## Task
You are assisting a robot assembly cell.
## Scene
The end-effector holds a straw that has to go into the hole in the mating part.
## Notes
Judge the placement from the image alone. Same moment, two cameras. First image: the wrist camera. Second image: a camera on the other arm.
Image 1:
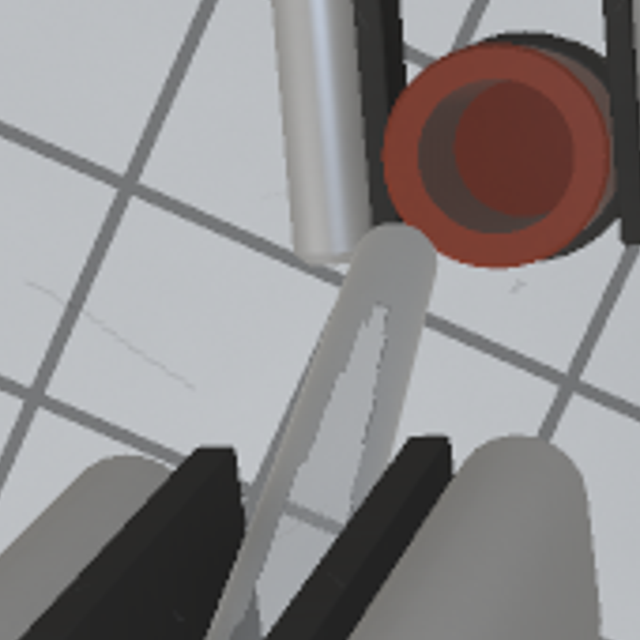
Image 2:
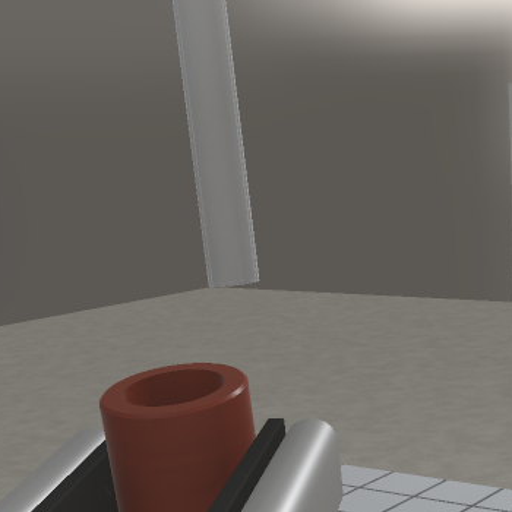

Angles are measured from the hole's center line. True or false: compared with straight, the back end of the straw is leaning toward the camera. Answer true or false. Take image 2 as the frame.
false
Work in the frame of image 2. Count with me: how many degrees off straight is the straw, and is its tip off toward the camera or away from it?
9.8 degrees, toward the camera.
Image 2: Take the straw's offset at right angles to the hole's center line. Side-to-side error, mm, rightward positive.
9 mm
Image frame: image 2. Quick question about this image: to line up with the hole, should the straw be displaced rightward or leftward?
It should be displaced leftward.
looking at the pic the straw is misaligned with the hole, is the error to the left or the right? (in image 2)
to the right
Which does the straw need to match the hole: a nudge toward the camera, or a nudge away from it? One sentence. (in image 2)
It needs a nudge toward the camera.
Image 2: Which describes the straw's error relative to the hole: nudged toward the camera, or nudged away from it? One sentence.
It's nudged away from the camera.
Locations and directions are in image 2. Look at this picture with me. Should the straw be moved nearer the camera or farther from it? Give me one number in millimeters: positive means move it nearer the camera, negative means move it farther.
+5 mm
